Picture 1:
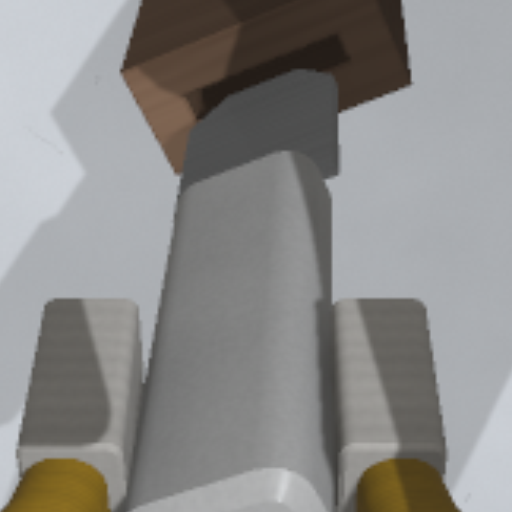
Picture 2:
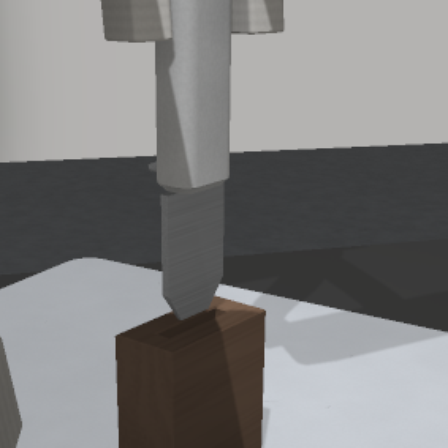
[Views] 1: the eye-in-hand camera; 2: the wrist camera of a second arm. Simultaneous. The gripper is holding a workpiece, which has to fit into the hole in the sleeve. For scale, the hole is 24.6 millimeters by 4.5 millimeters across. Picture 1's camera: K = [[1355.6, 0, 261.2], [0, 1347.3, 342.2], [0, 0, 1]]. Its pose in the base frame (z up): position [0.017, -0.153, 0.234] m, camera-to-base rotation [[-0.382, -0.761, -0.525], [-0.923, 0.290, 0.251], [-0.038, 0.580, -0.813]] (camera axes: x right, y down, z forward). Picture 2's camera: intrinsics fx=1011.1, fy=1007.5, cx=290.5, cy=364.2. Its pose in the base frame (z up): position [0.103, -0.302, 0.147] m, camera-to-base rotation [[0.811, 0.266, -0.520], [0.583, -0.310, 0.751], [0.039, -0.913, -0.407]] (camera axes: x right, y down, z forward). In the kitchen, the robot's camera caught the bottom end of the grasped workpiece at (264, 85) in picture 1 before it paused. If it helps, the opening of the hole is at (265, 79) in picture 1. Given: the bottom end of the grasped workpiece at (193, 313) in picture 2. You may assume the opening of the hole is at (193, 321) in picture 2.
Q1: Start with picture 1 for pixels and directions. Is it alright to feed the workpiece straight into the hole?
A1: Yes. It's lined up and straight, so guide it straight in.

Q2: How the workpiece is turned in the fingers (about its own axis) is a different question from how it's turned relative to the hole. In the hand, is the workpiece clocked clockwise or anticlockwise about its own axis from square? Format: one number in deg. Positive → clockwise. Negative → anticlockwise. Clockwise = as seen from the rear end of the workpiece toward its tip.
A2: -24

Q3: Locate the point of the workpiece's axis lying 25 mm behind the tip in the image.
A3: (257, 165)

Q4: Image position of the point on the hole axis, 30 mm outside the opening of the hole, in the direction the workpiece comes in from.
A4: (257, 177)

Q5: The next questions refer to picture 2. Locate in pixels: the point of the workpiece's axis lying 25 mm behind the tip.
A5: (193, 221)

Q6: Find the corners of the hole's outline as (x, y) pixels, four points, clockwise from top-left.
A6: (155, 333), (215, 306), (228, 310), (169, 337)

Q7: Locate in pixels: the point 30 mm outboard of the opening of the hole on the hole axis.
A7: (193, 209)

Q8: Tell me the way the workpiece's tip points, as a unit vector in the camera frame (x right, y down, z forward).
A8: [-0.04, 0.91, 0.41]

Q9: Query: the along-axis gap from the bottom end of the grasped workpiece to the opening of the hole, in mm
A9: 2

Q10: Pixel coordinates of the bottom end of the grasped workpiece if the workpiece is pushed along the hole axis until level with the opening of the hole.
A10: (193, 321)

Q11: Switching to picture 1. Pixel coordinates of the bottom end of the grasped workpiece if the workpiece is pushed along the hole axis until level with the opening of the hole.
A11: (265, 79)
